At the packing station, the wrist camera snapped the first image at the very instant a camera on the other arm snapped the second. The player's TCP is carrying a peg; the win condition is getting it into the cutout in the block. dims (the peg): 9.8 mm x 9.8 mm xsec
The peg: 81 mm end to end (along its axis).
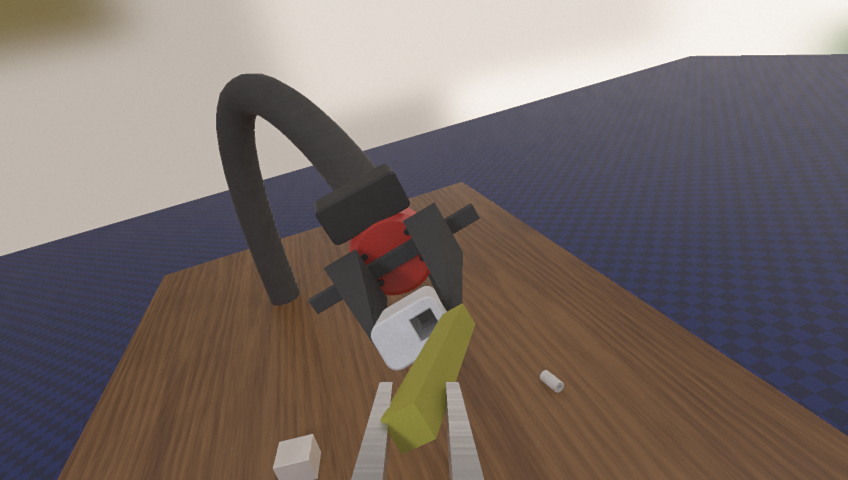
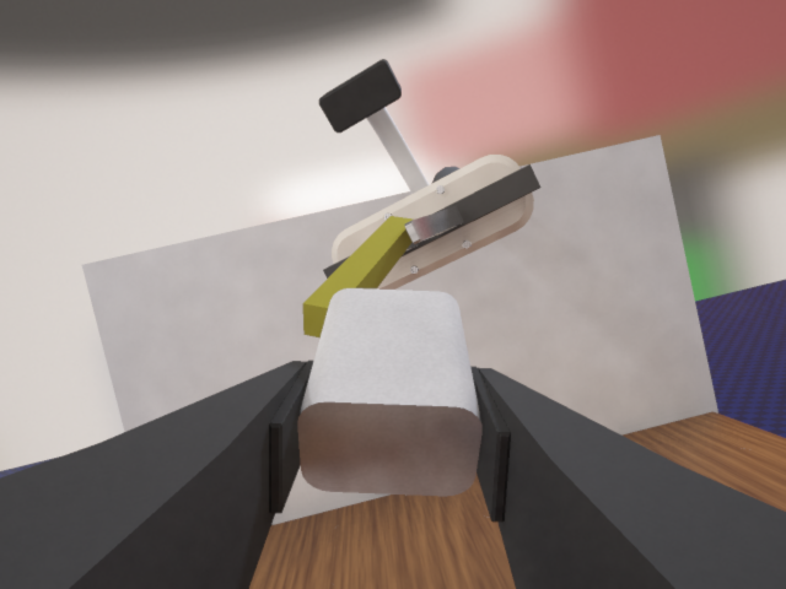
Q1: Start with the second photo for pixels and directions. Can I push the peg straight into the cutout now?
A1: Not yet. Tilt the peg's tail end 15° to the left, pivoting on its tip. Shift the peg 12.2 mm to the right and 6.2 mm nearer to the camera. Then slide it straight in.
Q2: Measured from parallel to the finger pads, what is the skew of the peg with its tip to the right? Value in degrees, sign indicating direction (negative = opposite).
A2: -13
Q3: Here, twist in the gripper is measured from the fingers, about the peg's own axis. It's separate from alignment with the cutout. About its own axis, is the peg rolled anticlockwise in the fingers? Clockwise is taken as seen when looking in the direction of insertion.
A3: Yes
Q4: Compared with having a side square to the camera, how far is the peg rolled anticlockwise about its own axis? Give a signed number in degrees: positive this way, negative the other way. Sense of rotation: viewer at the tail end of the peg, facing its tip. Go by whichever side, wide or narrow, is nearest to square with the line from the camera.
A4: -35
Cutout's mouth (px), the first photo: (425, 324)
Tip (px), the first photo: (458, 319)
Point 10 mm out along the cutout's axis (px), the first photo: (426, 329)
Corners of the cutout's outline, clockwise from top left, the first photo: (409, 320), (430, 308), (442, 329), (421, 341)
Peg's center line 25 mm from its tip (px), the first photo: (448, 341)
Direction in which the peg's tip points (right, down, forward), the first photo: [0.22, -0.15, 0.96]
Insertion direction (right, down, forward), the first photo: [0.00, 0.00, 1.00]
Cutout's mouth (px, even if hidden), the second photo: (367, 323)
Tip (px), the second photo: (319, 322)
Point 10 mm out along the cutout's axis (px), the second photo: (369, 304)
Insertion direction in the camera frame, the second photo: [-0.02, 0.47, -0.88]
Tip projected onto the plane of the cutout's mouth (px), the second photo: (316, 334)
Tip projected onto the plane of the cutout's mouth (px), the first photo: (457, 316)
